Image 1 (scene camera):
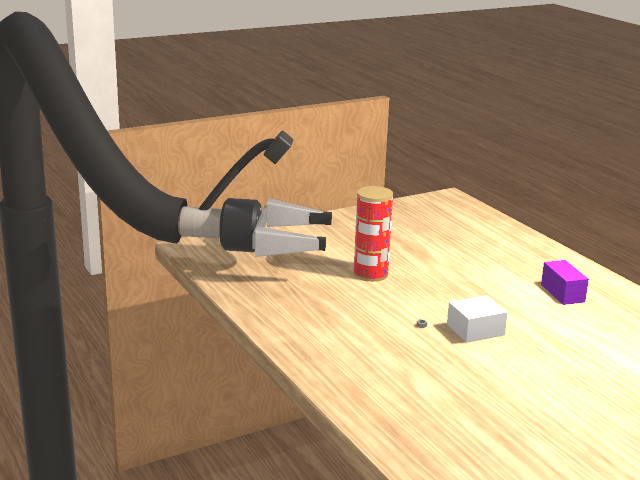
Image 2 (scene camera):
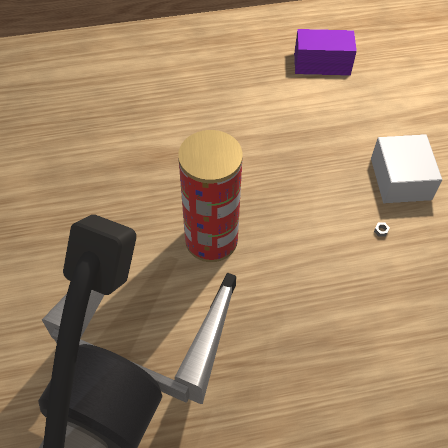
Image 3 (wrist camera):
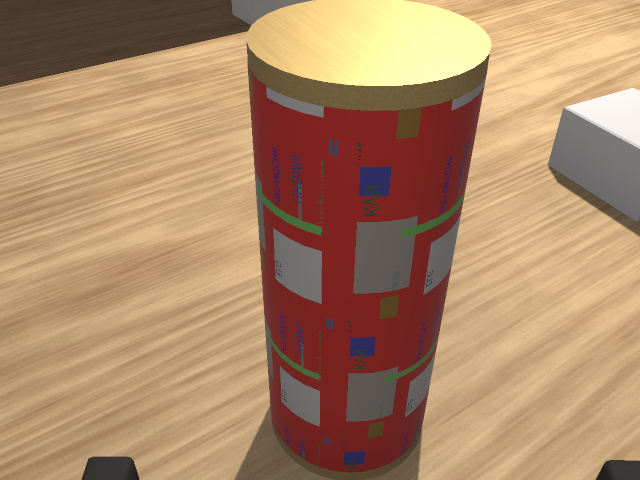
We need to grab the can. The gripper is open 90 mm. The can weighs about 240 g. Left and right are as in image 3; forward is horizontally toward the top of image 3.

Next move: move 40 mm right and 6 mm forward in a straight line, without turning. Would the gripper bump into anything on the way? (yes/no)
no
